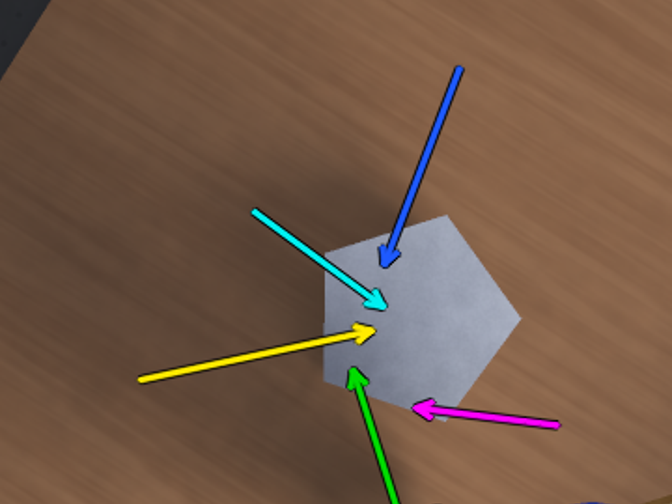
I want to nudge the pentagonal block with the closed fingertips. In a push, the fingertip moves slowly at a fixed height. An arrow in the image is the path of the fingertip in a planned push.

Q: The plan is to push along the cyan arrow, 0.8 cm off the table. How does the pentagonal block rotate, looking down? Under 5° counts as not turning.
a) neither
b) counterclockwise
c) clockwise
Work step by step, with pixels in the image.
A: The push goes from [254, 211] to [382, 306].
In the image, it goes mostly right.
The center of mass is at [408, 322].
The push's line passes through the center of mass.
Pushing right, through the center of mass, slides it with almost no turn.
Answer: a
